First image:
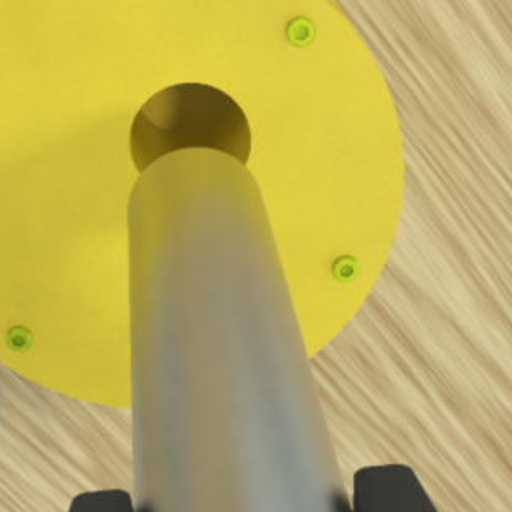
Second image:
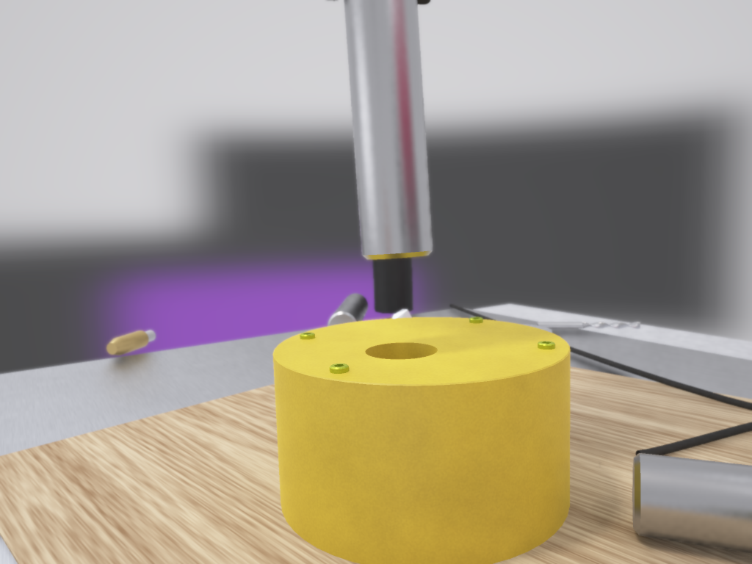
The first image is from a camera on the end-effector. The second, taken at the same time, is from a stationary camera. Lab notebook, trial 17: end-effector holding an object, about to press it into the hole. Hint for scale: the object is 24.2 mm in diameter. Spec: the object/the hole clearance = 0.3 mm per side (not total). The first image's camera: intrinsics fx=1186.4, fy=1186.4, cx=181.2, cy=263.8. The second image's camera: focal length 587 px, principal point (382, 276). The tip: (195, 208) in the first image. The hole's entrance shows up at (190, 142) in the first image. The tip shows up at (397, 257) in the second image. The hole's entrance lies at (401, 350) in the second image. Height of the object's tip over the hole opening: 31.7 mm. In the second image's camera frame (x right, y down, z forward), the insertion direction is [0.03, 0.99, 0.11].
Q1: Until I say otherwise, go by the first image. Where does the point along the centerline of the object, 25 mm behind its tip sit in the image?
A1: (204, 270)
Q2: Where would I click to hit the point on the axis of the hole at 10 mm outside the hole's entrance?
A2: (191, 157)
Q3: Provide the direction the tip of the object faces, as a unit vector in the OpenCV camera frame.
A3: [-0.05, -0.44, 0.90]
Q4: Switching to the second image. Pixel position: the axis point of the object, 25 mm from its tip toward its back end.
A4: (392, 182)
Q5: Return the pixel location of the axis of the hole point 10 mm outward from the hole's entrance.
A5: (400, 321)
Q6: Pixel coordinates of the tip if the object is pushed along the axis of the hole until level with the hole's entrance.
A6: (400, 349)
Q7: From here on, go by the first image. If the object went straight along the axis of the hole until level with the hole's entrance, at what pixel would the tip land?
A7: (190, 152)
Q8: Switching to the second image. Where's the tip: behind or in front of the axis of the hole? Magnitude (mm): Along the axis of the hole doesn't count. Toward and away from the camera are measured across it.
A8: Behind, 2.2 mm
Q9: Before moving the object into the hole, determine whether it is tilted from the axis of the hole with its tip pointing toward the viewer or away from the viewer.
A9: Toward
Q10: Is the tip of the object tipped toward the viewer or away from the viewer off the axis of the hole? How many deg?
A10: Toward, 2 deg
